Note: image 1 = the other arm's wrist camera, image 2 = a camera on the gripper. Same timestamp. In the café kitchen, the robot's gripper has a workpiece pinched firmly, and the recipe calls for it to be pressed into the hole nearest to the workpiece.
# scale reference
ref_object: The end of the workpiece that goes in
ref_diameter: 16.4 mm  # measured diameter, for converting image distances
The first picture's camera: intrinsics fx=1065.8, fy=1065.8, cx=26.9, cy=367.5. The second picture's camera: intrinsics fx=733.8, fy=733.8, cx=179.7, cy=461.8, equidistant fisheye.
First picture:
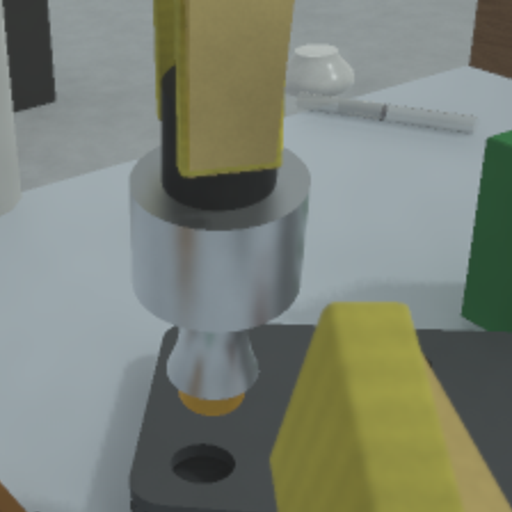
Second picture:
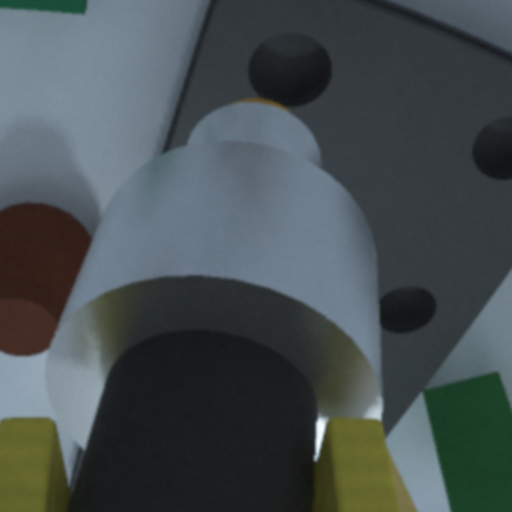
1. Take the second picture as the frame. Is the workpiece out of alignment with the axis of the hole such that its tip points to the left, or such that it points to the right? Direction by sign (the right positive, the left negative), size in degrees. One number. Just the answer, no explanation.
9

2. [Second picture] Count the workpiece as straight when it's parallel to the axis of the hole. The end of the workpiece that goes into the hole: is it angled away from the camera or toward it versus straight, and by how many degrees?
Away from the camera, 3°

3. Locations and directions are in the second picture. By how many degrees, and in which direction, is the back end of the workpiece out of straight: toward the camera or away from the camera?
3°, toward the camera
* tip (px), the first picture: (211, 394)
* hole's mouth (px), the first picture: (202, 463)
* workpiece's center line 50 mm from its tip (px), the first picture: (216, 230)
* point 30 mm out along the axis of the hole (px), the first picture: (201, 372)
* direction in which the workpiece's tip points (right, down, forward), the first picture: [0.09, 0.74, 0.67]
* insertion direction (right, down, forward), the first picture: [0.10, 0.84, 0.54]
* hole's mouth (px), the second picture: (290, 71)
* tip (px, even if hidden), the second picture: (257, 138)
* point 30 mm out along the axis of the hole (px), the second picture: (310, 137)
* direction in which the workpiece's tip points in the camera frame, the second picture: [0.16, -0.80, 0.58]
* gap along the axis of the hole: 29.4 mm
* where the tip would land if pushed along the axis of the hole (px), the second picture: (245, 72)
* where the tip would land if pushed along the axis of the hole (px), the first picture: (211, 484)

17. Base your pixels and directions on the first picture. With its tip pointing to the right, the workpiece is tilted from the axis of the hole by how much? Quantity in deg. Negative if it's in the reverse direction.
-1

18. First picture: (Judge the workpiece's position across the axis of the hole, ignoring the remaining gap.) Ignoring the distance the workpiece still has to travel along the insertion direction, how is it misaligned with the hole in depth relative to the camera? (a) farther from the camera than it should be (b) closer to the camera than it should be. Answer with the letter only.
b

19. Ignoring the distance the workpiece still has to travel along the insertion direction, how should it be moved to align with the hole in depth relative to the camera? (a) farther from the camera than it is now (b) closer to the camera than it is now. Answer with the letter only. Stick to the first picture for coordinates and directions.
a

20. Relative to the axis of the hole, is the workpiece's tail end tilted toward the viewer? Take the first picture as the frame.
yes

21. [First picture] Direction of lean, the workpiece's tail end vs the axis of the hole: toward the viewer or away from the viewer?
toward
